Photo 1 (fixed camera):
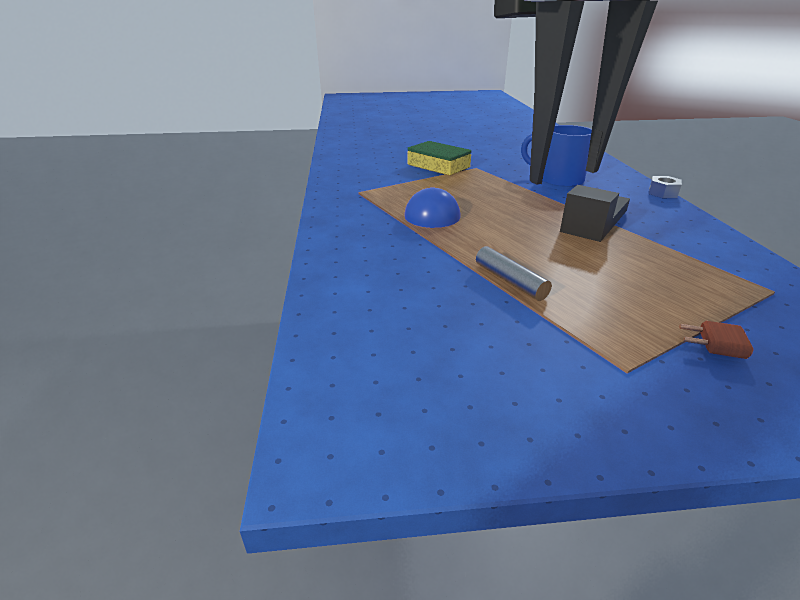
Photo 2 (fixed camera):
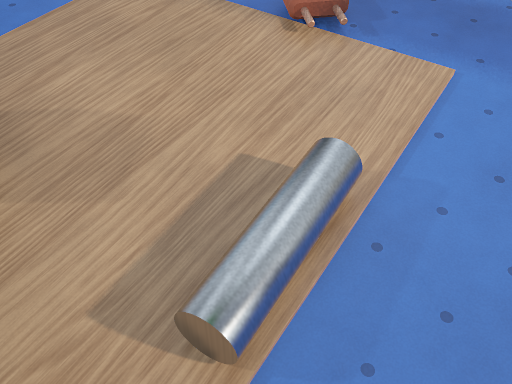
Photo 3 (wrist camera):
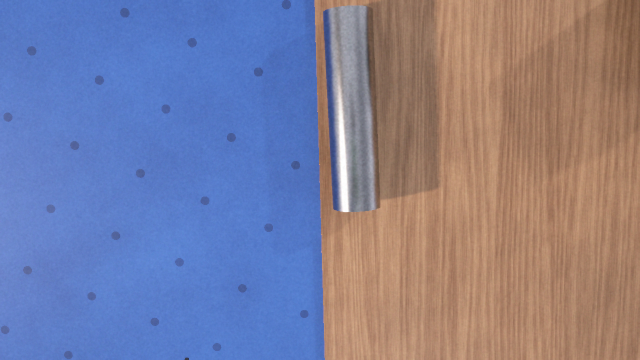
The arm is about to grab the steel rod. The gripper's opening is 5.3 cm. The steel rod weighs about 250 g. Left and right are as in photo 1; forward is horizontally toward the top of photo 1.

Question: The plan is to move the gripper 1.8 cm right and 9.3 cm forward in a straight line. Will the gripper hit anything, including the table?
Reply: No
